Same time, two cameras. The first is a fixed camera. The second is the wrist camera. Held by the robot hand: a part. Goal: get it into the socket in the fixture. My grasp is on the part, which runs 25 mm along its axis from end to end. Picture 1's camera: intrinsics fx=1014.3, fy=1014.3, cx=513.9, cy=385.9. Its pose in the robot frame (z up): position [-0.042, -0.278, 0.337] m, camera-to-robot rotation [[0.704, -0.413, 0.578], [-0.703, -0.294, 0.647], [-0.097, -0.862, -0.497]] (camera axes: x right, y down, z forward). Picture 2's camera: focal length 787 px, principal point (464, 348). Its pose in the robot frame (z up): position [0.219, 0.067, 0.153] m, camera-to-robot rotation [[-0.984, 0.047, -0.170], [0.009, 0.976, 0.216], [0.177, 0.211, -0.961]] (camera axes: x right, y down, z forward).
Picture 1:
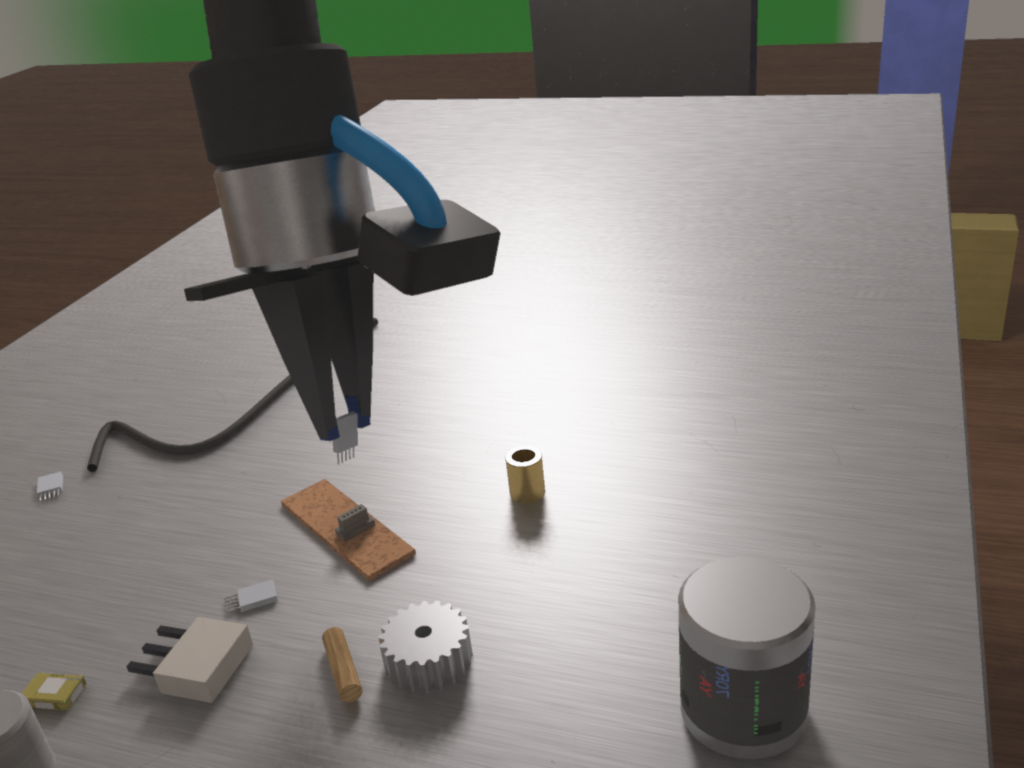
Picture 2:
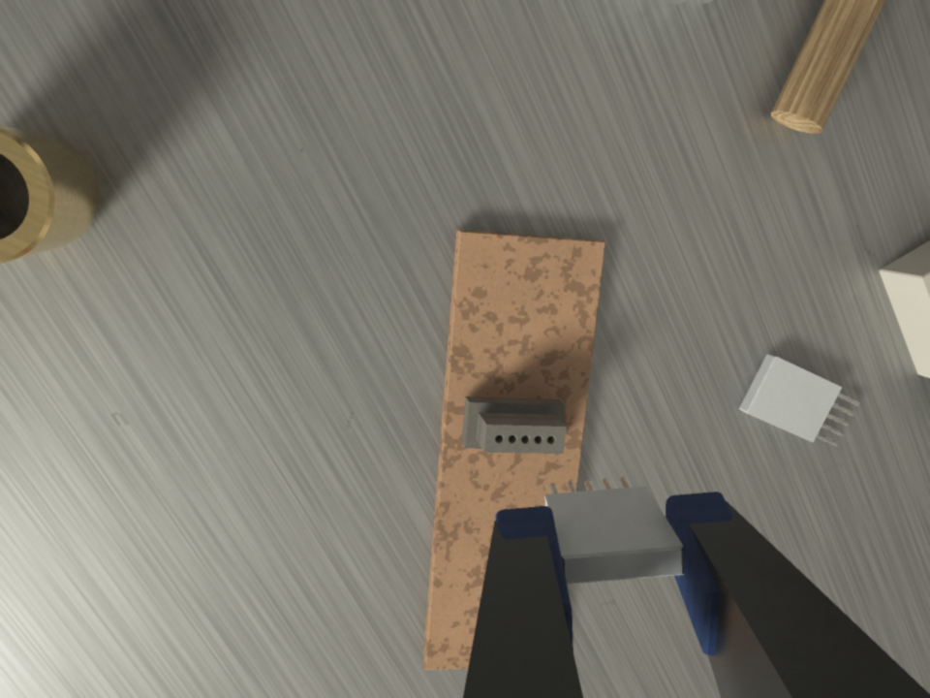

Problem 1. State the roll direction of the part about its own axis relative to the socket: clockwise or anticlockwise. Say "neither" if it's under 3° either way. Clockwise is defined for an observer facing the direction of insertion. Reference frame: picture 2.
anticlockwise

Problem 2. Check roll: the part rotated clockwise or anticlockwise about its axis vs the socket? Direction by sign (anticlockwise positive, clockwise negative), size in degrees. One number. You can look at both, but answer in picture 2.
9.6

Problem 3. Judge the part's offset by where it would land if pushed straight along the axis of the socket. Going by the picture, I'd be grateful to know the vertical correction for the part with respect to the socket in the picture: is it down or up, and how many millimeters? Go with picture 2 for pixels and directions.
Down, 5.5 mm

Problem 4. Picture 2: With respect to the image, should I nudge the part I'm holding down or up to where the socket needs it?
down

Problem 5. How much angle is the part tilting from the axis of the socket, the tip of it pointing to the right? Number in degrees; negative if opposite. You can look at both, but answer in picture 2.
10.0

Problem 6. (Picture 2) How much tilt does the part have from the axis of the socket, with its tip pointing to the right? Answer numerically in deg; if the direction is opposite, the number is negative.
10.0
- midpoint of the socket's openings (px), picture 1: (351, 512)
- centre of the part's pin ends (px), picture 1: (346, 460)
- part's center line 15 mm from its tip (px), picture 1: (345, 434)
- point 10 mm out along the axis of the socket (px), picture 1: (348, 497)
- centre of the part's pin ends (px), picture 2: (587, 482)
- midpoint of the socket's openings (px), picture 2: (525, 439)
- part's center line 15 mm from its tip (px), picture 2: (606, 527)
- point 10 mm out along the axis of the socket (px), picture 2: (539, 457)
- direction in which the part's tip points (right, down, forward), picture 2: [0.00, -0.20, 0.98]
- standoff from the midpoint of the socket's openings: 35.8 mm
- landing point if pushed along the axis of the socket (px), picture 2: (525, 411)
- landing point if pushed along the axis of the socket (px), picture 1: (358, 516)

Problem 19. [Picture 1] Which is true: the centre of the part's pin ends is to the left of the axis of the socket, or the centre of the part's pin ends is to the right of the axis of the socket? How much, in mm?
2.8 mm right
